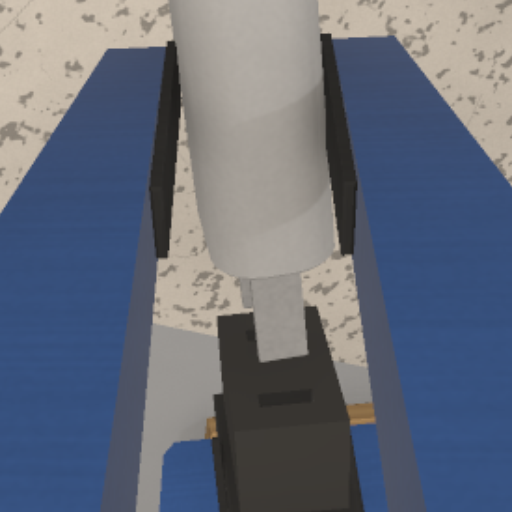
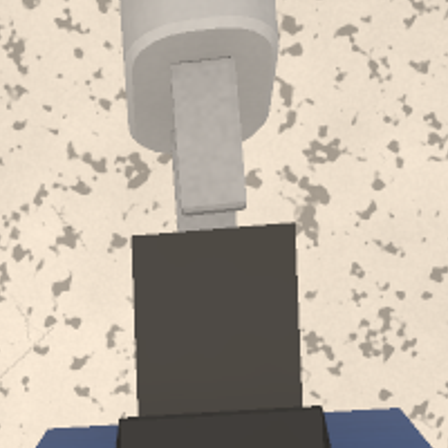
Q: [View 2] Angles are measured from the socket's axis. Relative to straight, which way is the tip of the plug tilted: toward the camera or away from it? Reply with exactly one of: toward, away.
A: toward
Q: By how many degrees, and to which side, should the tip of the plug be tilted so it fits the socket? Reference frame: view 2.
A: 2° to the left
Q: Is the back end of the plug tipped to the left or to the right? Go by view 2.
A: left
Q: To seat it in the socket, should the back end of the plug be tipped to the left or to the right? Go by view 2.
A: right
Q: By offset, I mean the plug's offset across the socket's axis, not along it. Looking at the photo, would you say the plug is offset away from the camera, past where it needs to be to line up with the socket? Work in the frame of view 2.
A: Yes
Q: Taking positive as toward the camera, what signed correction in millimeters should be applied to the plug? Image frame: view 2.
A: +3.0 mm
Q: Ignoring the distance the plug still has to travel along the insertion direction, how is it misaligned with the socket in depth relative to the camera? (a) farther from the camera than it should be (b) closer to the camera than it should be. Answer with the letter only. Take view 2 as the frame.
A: a
